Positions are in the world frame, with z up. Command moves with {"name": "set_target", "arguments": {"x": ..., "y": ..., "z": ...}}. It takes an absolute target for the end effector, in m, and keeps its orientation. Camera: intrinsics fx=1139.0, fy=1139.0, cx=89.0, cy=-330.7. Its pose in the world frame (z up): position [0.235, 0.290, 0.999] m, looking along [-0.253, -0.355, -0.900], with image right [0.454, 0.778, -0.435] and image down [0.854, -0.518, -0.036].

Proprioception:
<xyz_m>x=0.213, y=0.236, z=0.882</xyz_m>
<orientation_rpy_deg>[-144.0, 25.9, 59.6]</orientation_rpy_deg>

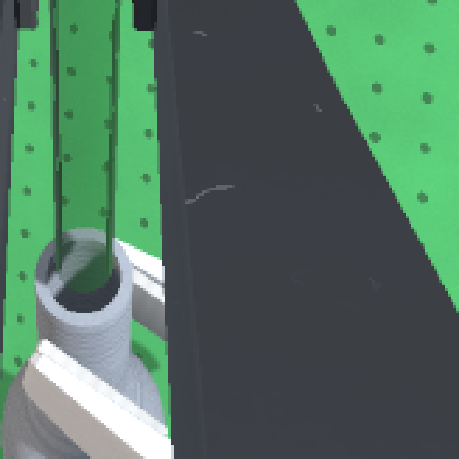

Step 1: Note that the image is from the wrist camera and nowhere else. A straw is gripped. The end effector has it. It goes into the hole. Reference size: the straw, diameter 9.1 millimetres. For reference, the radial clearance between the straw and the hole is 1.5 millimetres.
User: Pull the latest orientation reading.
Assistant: [-144.0, 25.9, 59.6]
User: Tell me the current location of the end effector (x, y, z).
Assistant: x=0.213, y=0.236, z=0.882
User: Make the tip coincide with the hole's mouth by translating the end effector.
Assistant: {"name": "set_target", "arguments": {"x": 0.215, "y": 0.232, "z": 0.878}}
